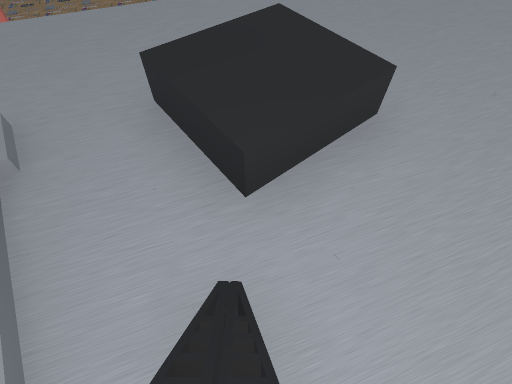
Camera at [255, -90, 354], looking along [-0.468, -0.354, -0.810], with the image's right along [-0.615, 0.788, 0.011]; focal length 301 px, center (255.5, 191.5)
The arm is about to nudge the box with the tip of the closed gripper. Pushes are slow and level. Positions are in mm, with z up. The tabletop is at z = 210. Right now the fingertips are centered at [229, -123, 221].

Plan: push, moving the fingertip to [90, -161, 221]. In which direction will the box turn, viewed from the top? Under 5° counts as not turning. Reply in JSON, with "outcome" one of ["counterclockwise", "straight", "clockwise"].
{"outcome": "counterclockwise"}

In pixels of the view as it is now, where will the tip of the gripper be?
[318, 103]

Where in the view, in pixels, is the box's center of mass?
[265, 84]

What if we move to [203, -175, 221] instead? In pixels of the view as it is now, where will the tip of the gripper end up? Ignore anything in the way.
[188, 196]

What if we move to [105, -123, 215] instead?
[355, 145]

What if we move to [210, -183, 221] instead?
[169, 197]

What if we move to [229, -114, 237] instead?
[245, 296]

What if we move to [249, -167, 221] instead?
[129, 269]
